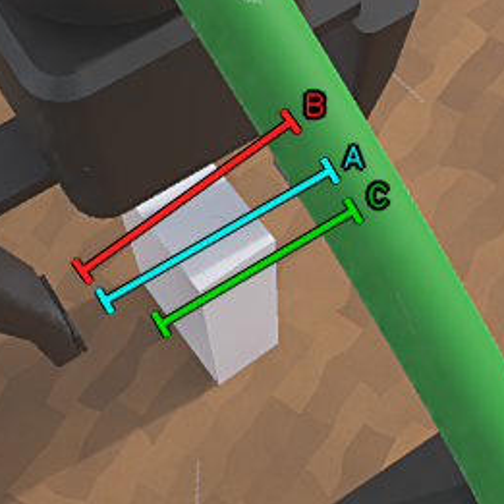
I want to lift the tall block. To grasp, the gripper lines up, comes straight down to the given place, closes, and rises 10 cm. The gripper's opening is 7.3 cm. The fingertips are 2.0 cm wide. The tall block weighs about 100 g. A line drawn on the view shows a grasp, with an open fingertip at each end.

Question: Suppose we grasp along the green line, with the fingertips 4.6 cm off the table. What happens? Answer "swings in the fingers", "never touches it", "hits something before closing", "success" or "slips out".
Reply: success
